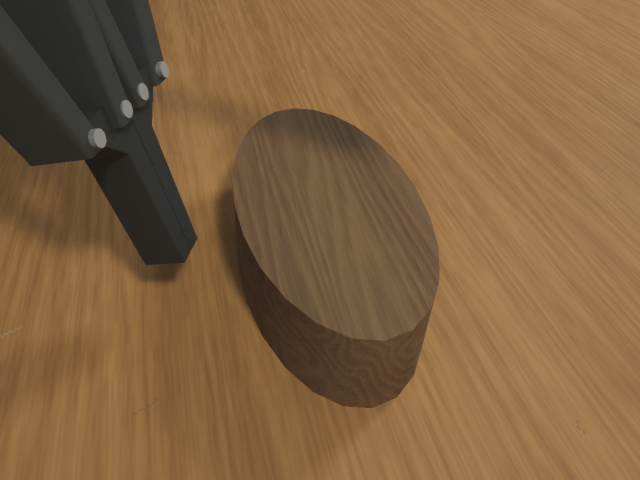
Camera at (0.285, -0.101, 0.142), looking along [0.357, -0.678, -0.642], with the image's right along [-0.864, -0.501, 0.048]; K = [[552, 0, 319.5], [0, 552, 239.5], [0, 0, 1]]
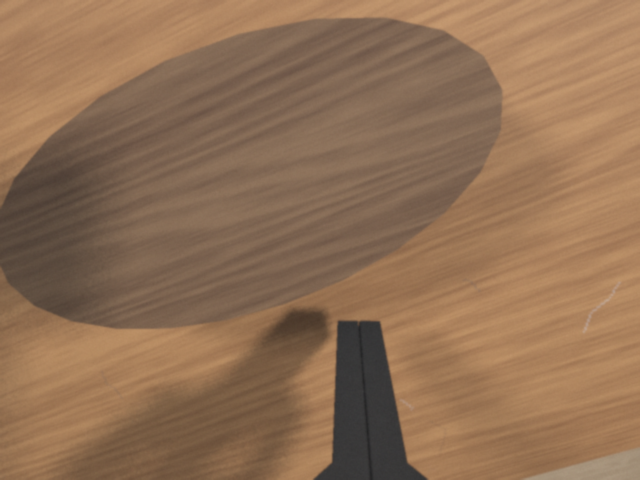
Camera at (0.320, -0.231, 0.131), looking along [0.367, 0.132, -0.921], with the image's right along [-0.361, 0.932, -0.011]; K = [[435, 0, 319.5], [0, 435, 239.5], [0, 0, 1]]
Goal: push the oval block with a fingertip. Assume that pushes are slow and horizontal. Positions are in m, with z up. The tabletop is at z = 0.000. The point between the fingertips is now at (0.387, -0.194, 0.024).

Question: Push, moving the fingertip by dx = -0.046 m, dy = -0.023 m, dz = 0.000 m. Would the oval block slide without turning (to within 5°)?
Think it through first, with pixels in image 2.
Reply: The push goes from (357, 336) to (343, 164).
In image 2, it goes mostly up.
The center of mass is at (242, 179). Projected to the push's height, it's at (236, 188).
The push's line passes right of the center of mass.
Pushing up, right of the center of mass, turns it counterclockwise.
Answer: No.
